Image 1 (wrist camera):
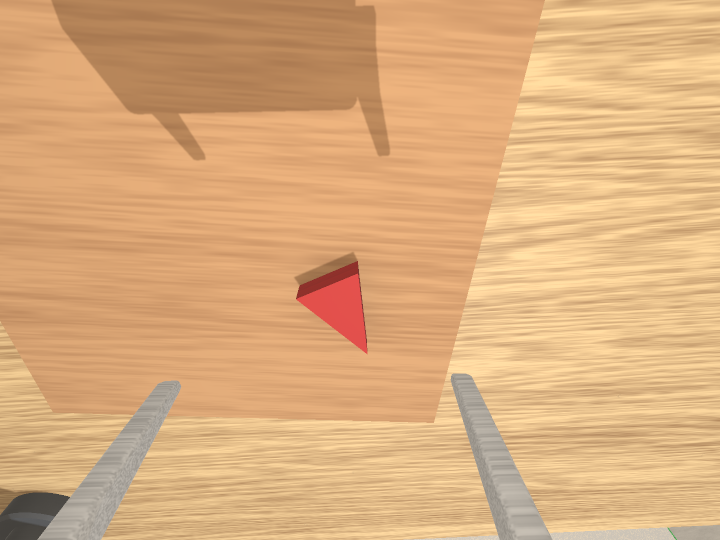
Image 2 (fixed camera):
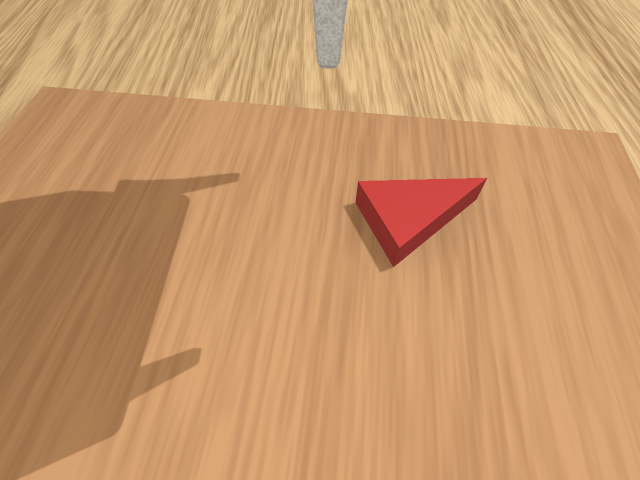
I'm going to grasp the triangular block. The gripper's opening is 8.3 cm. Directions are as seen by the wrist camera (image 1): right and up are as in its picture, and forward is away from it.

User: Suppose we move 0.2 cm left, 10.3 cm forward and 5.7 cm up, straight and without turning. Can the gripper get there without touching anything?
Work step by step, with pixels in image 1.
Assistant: Path of the gripper's tip: (315, 380) to (335, 233)
Height above the table: 10.9 cm to -0.9 cm
After 10.9 cm, a finger hits the table at (411, 239).
Answer: No

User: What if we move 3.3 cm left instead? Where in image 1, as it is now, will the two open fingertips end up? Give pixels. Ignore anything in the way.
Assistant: (72, 384) and (343, 377)

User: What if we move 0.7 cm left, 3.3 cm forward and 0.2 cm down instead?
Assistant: (206, 360) and (410, 355)

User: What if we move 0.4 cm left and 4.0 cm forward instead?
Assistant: (222, 351) and (416, 347)

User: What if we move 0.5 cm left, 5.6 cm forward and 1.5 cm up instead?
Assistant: (234, 312) and (408, 308)

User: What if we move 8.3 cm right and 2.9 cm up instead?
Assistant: (450, 290) and (719, 284)
